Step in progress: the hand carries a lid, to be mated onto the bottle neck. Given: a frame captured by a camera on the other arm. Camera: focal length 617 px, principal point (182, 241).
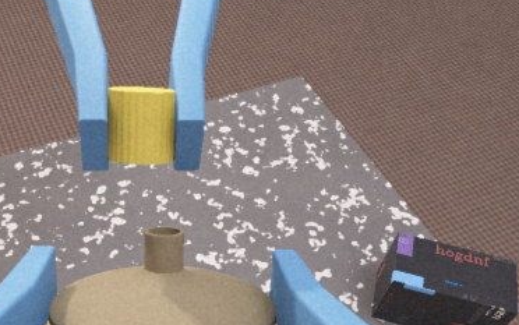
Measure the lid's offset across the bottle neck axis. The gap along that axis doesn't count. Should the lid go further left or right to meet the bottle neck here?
right
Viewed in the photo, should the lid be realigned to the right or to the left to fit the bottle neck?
Right
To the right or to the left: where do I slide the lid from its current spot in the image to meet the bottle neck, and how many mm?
To the right, 6.1 mm
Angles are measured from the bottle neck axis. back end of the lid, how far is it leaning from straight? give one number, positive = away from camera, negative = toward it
-2.4°
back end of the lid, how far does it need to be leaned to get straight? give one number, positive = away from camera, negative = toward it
+2.4°
